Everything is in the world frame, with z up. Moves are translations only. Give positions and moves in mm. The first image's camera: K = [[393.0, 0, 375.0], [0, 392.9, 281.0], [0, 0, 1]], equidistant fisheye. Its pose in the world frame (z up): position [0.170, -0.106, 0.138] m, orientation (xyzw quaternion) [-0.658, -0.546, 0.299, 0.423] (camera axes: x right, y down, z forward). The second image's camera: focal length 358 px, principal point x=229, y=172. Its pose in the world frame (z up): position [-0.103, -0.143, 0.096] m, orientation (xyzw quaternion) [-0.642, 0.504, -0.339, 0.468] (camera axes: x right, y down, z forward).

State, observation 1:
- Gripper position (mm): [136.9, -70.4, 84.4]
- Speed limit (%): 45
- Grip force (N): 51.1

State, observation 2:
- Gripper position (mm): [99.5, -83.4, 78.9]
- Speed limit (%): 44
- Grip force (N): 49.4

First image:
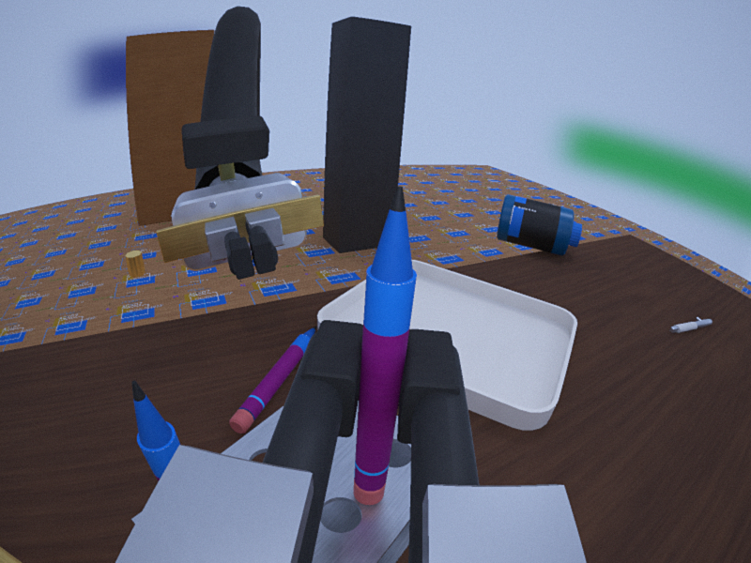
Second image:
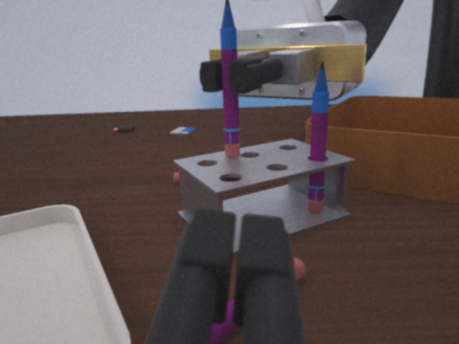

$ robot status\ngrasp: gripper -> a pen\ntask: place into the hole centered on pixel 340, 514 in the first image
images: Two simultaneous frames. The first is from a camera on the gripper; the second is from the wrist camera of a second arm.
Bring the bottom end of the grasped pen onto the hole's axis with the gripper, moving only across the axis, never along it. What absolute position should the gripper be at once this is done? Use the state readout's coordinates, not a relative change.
[105.5, -93.2, 78.9]
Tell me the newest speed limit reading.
44%
